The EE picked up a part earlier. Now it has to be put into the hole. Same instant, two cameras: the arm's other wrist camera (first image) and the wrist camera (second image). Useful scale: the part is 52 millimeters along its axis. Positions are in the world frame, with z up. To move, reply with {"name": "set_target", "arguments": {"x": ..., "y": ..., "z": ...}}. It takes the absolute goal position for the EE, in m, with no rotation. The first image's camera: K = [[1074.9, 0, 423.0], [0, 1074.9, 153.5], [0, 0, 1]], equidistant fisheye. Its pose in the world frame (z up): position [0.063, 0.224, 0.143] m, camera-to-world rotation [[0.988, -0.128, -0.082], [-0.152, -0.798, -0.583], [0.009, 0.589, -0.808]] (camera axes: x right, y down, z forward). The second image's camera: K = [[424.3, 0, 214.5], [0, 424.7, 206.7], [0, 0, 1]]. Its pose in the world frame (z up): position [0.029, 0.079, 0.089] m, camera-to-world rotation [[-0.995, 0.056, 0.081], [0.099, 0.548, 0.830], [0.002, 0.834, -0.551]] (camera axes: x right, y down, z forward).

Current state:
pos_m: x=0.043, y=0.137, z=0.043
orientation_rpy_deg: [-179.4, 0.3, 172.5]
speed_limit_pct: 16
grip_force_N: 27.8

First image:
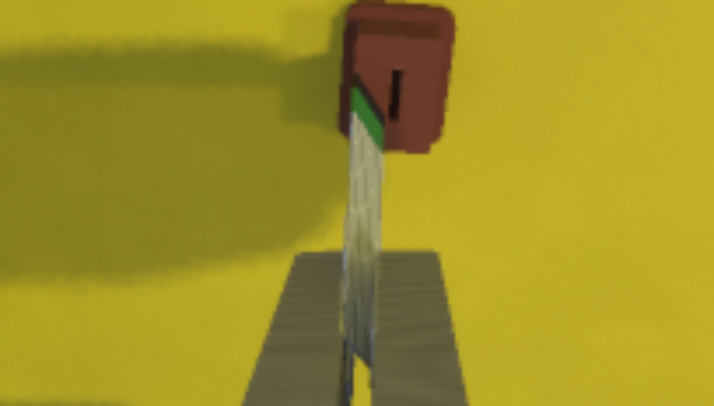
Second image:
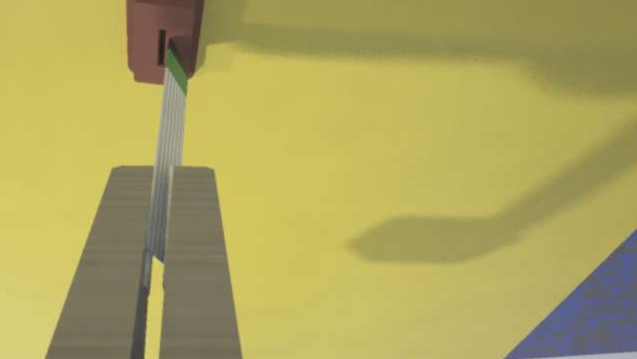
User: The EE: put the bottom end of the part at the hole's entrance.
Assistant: {"name": "set_target", "arguments": {"x": 0.047, "y": 0.136, "z": 0.042}}
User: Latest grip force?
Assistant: 27.8 N
